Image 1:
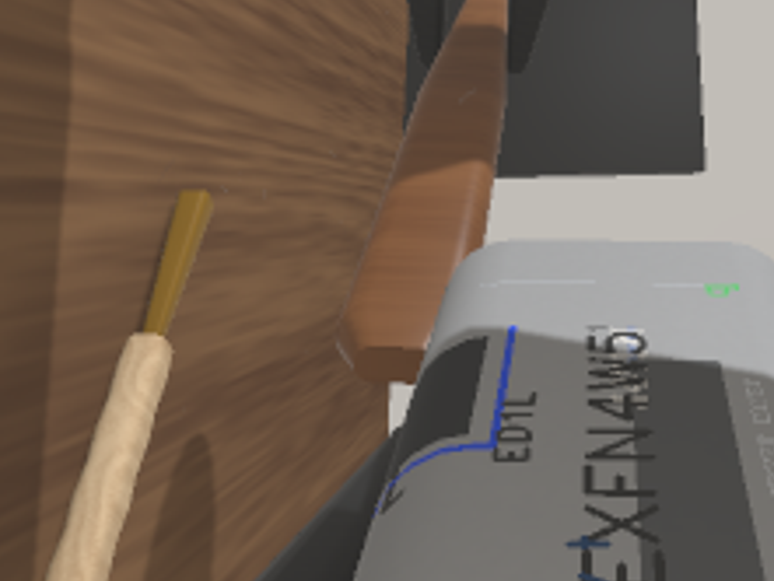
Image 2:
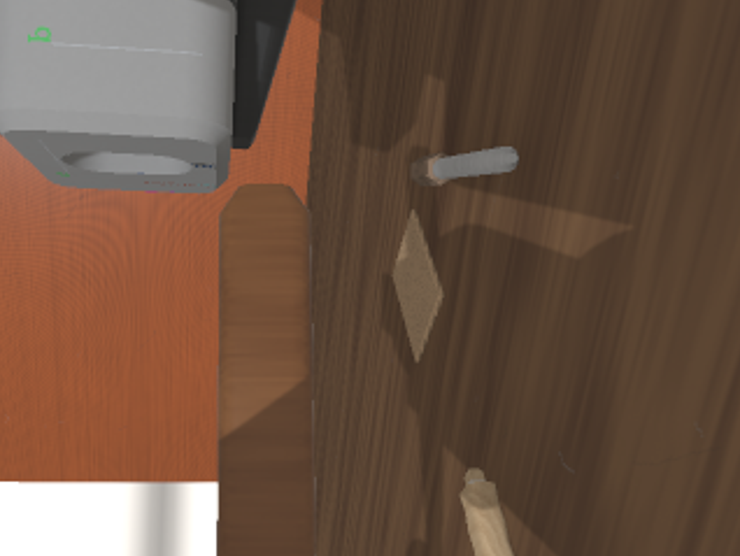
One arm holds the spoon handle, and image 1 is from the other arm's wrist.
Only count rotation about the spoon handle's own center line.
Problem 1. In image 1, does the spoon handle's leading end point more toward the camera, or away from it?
Toward
